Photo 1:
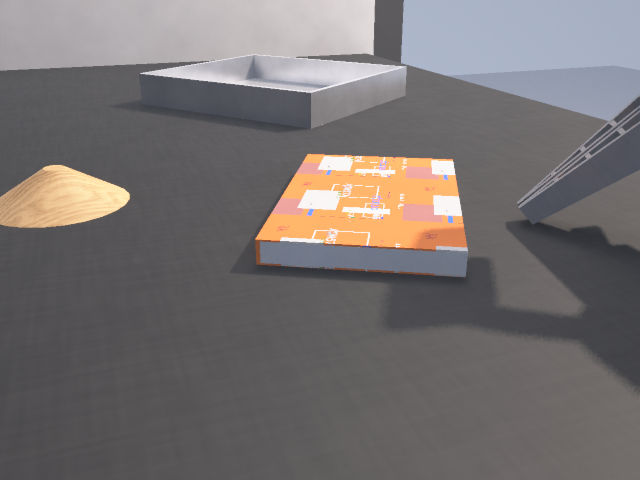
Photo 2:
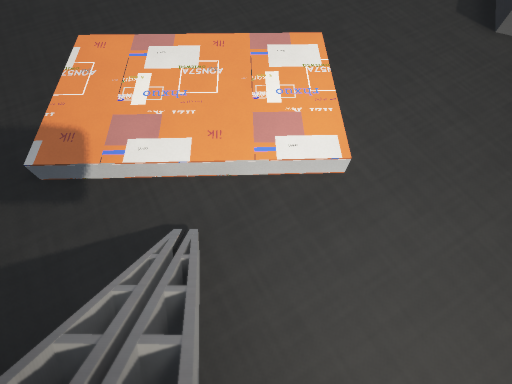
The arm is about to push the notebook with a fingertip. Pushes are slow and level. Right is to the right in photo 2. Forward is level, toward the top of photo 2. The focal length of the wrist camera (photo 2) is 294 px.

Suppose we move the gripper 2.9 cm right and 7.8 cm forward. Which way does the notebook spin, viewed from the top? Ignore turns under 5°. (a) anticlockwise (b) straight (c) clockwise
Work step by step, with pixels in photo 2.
The push goes from (186, 241) to (255, 107).
In photo 2, it goes mostly up.
The center of mass is at (198, 97).
The push's line passes right of the center of mass.
Pushing up, right of the center of mass, turns it counterclockwise.
Answer: a

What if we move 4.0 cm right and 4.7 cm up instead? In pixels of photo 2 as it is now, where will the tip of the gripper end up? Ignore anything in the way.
(295, 186)
